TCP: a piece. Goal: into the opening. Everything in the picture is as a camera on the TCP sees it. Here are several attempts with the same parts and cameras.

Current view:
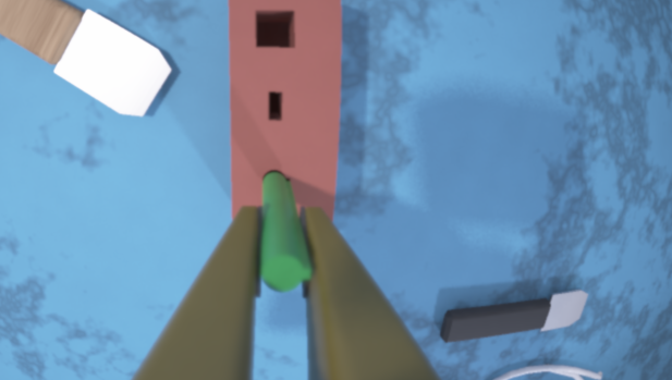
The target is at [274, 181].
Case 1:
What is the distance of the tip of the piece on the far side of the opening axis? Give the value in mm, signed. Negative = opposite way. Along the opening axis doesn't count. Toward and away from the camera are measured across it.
0
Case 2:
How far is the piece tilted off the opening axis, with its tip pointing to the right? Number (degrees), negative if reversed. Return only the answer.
0

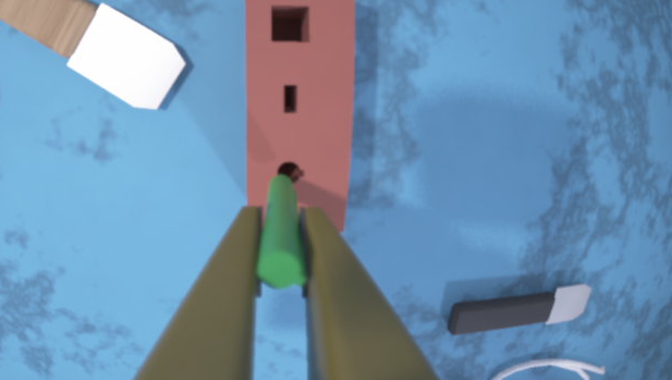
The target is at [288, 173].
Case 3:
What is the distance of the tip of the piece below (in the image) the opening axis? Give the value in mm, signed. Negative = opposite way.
3
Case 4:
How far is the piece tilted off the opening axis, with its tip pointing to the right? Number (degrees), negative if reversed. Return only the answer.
3

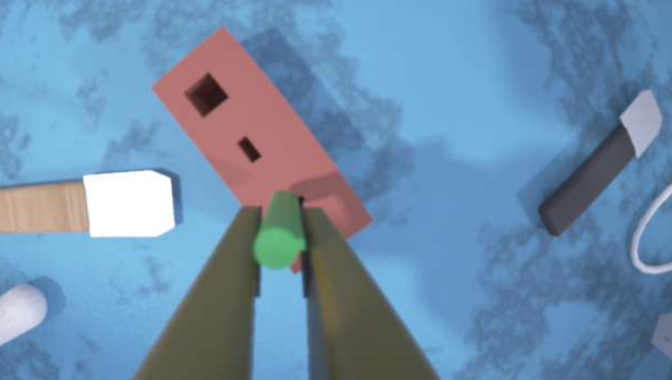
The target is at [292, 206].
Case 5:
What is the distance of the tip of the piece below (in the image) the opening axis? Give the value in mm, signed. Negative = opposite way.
-3
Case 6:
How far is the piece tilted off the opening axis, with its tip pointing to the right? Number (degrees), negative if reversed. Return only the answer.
-3

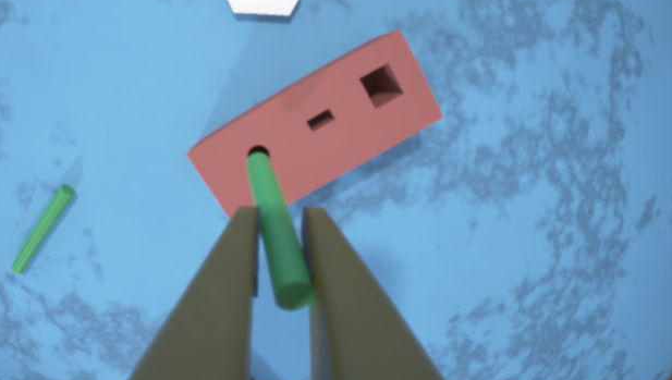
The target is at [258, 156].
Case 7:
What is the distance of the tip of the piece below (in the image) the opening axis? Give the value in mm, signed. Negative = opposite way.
0
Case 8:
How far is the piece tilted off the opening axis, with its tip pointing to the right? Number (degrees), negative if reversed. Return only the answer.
-8

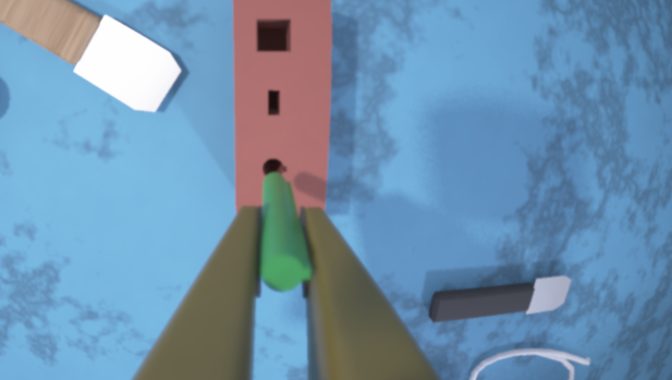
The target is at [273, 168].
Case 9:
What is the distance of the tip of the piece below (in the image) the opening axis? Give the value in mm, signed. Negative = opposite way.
0
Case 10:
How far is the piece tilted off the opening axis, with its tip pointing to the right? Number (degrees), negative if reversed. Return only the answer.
0

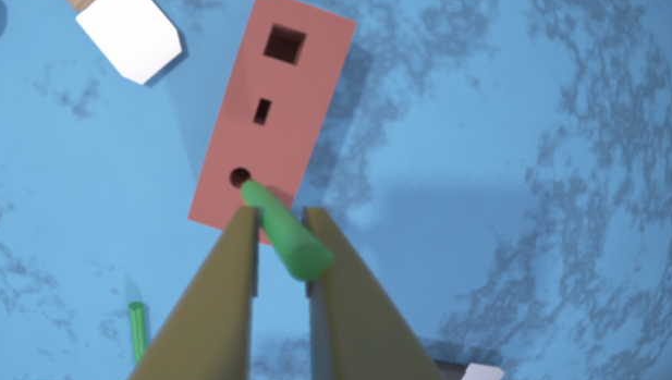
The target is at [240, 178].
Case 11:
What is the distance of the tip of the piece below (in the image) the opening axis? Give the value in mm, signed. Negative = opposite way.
1
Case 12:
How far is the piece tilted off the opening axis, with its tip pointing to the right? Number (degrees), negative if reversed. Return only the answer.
-11

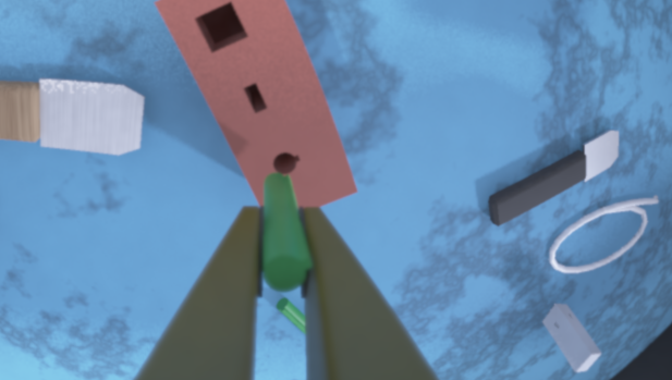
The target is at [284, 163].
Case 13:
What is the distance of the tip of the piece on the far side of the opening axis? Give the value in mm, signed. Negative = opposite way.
2
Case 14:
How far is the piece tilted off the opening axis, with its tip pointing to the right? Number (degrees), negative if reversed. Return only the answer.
2

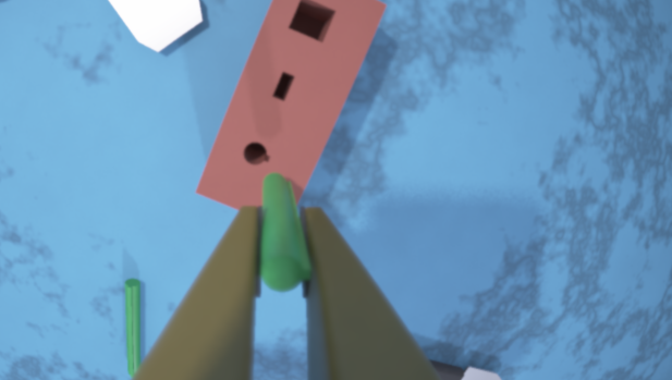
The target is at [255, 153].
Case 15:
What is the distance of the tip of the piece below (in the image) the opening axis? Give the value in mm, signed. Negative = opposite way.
8
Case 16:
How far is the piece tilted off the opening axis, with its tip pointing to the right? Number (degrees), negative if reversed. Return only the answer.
-1
